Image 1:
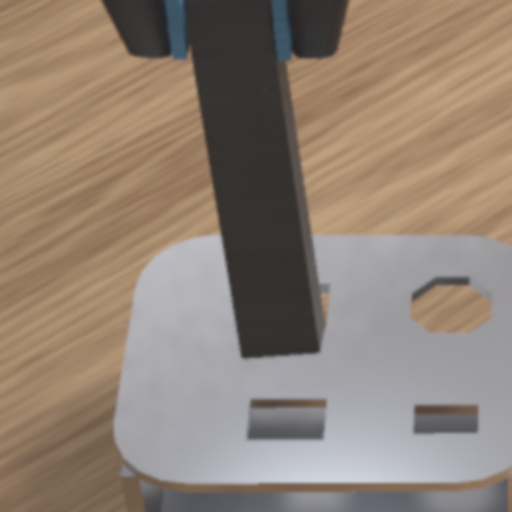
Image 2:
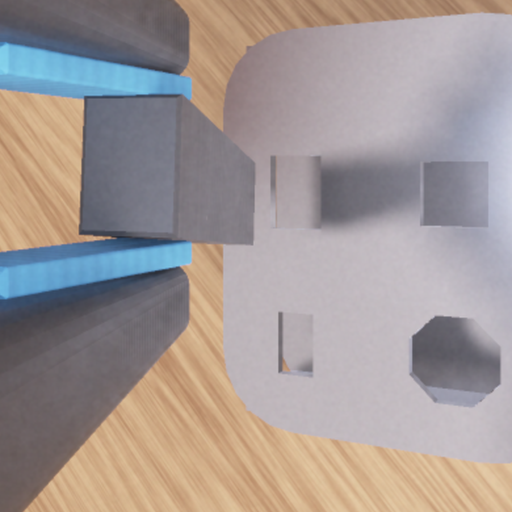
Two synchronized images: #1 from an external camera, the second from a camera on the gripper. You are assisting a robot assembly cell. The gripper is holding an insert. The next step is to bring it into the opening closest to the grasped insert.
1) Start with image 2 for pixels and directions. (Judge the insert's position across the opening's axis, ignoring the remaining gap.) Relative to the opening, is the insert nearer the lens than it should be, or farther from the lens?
Farther
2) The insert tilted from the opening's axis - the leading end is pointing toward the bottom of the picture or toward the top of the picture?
Down
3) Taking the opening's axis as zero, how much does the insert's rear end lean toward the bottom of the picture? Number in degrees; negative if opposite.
-4
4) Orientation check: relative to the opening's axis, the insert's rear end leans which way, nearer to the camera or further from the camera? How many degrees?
Nearer, 18°
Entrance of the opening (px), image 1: [286, 419]
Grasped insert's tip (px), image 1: [284, 344]
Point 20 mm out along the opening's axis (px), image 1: [277, 336]
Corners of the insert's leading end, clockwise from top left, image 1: [250, 334], [322, 329], [318, 353], [244, 359]
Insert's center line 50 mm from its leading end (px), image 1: [239, 58]
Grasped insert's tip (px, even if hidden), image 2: [225, 203]
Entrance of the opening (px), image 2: [295, 192]
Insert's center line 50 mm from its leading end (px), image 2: [158, 176]
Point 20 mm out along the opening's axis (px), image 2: [248, 195]
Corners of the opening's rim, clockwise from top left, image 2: [270, 155], [321, 155], [321, 230], [270, 228]
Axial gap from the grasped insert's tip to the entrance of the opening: 21.6 mm
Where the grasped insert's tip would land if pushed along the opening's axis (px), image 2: [278, 199]
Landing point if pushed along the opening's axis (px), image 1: [293, 433]
